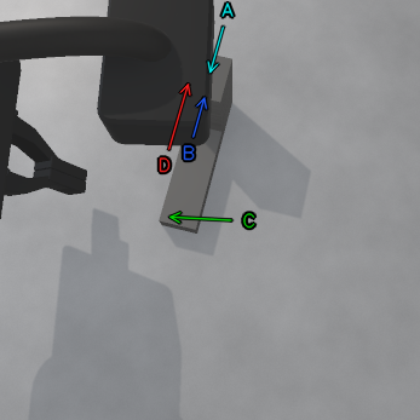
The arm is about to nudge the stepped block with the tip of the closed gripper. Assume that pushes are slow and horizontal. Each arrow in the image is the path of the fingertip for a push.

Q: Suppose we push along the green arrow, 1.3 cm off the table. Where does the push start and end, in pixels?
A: From (231, 220) to (170, 217)

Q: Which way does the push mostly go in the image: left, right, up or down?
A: left

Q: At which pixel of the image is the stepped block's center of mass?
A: (202, 128)

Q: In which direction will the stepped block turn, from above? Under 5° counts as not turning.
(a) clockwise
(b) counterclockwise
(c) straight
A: a
